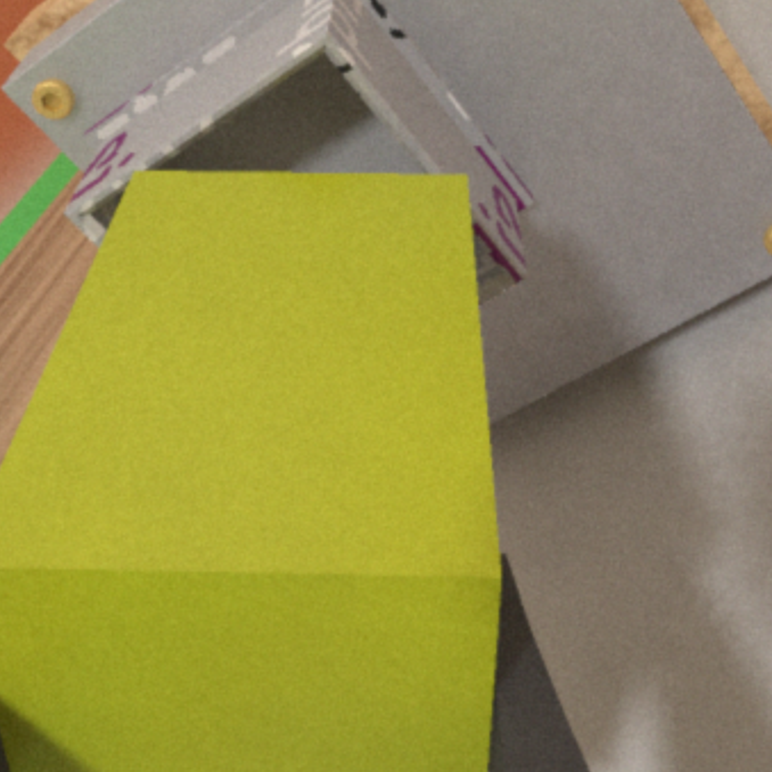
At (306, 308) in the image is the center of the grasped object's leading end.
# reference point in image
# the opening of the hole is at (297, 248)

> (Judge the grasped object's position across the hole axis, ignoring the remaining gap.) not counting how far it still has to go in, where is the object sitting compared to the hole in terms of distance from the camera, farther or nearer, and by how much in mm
farther, 1.3 mm

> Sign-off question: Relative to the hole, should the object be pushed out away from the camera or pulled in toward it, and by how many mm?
In toward the camera, 1.3 mm

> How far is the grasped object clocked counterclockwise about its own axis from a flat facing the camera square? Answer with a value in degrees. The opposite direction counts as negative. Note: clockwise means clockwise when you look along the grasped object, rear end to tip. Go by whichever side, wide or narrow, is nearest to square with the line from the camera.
+8.6

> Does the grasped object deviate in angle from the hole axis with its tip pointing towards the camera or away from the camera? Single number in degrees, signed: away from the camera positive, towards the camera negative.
0.0

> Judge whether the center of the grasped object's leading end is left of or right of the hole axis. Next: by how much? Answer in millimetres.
2.2 mm right

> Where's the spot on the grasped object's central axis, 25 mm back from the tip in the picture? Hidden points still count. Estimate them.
(285, 452)

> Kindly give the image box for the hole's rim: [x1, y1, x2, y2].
[87, 55, 504, 407]

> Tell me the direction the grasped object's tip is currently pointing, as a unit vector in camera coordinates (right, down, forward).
[0.02, -0.50, 0.87]

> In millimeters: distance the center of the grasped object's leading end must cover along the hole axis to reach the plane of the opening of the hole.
11.1 mm

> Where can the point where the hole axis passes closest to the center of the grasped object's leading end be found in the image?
(289, 297)

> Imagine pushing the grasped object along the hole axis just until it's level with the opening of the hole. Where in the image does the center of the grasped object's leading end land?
(313, 259)

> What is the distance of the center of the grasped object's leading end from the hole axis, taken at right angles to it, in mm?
2.5
